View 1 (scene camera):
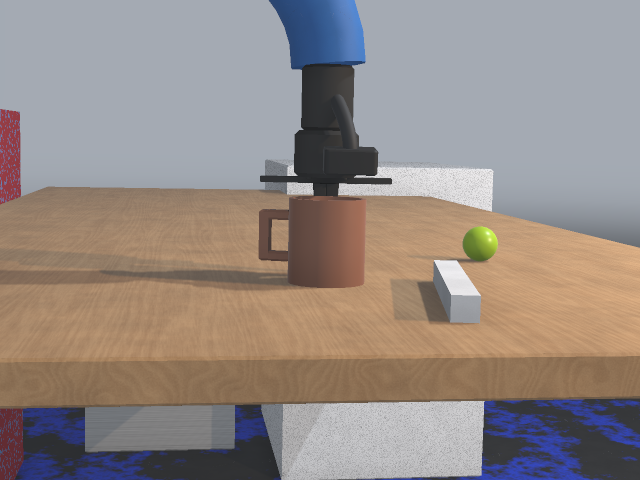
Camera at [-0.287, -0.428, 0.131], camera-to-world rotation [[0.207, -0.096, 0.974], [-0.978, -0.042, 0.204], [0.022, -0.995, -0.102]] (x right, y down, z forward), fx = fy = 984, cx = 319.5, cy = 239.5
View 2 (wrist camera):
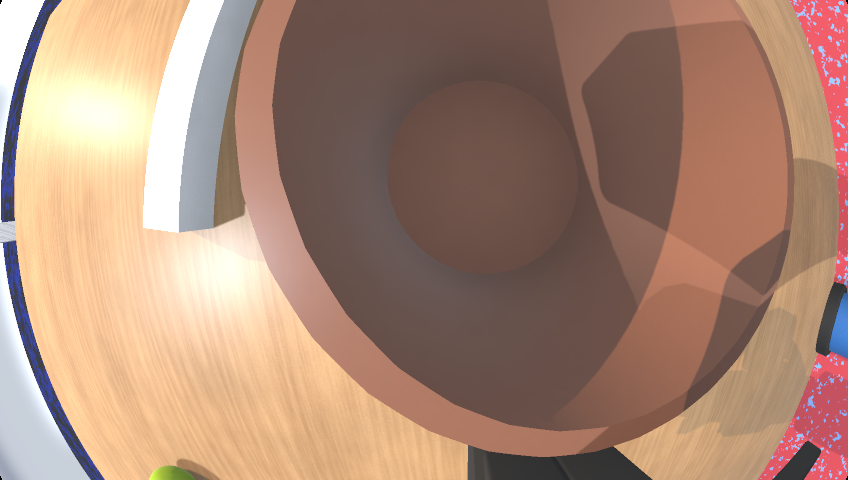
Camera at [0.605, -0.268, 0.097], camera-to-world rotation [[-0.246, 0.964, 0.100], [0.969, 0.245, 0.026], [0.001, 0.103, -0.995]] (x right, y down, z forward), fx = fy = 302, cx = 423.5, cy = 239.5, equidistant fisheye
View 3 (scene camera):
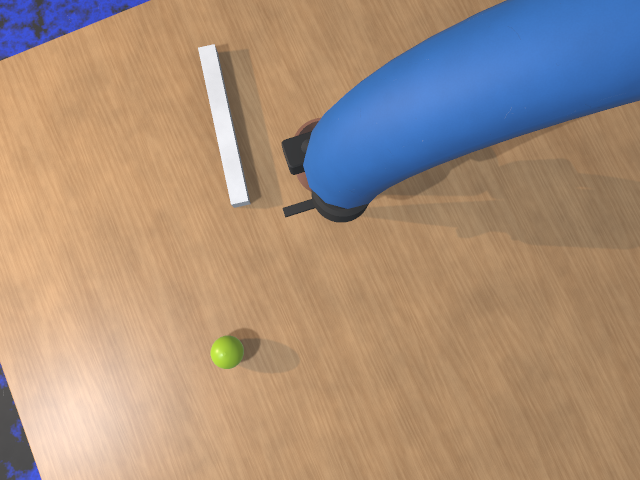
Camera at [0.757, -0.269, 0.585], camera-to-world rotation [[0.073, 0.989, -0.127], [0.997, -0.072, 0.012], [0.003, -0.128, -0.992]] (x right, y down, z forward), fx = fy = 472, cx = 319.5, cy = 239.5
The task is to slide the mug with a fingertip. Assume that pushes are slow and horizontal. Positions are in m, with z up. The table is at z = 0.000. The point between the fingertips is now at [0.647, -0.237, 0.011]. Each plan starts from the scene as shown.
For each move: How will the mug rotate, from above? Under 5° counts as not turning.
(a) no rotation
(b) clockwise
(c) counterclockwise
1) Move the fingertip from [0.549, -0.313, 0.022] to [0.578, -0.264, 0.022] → a
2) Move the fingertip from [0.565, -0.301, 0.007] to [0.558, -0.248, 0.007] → b
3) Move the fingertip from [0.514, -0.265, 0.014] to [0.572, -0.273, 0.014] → c
